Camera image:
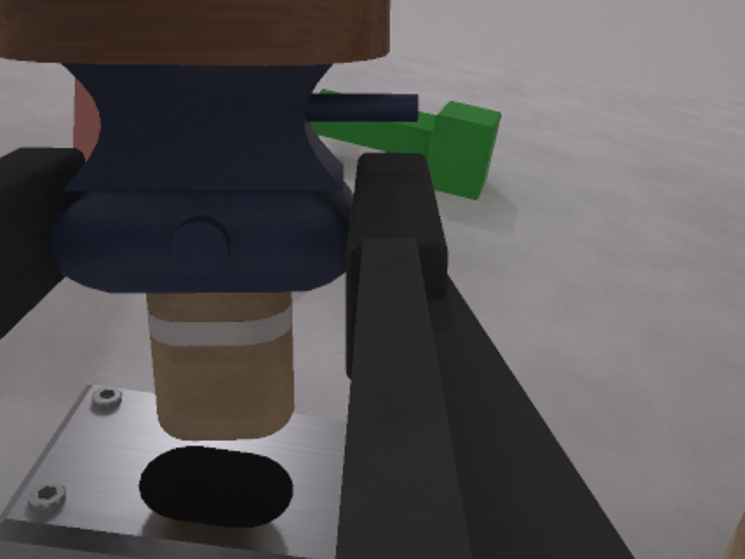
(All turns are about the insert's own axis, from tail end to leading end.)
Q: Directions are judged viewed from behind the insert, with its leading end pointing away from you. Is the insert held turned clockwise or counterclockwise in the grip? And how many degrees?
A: Counterclockwise, 3°
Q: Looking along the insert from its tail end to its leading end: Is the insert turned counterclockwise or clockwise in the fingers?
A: Counterclockwise
